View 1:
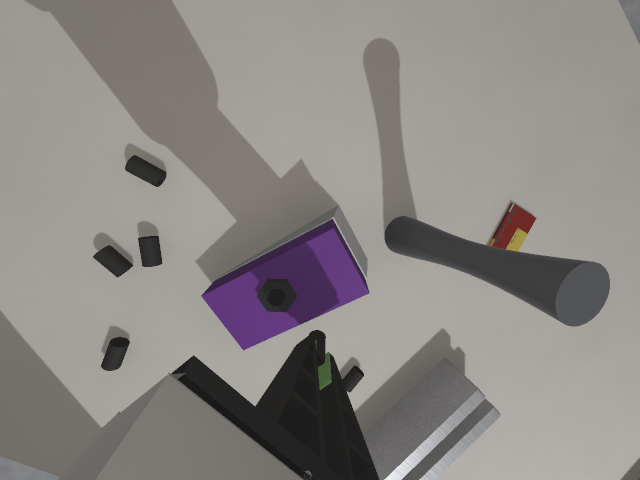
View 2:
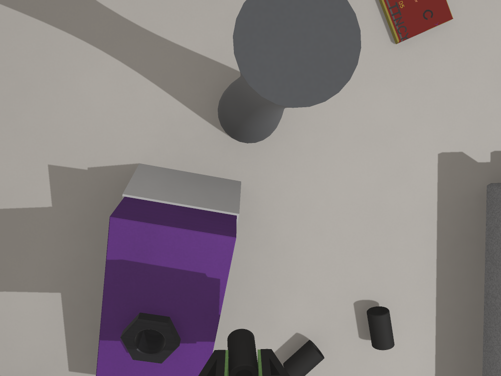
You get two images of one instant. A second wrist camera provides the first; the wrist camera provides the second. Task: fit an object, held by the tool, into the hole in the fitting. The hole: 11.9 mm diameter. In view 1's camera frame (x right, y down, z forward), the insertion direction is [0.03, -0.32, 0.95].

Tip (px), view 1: [317, 336]
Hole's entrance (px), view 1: [276, 297]
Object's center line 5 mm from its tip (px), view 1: [316, 343]
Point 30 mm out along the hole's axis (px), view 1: [264, 331]
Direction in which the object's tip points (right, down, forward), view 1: [0.04, -0.40, 0.92]
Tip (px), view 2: [240, 339]
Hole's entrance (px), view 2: [149, 342]
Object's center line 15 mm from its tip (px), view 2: [243, 370]
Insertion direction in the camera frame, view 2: [-0.03, -0.34, 0.94]
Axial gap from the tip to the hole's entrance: 1 mm
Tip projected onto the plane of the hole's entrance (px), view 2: [240, 338]
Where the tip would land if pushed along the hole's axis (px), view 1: [317, 336]
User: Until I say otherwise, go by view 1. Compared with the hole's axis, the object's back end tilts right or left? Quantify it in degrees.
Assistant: 0°
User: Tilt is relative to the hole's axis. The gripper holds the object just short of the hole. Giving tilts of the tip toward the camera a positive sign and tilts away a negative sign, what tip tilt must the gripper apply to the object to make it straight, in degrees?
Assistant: -5°
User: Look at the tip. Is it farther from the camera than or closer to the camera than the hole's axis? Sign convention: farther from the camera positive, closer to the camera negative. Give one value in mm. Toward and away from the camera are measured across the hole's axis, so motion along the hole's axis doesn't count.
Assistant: 22
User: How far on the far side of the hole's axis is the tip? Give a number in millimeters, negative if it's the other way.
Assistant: 22
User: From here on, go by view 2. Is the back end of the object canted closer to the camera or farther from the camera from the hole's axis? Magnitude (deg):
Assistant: Farther, 3°
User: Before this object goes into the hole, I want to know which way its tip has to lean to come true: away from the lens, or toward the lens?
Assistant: Away from the lens
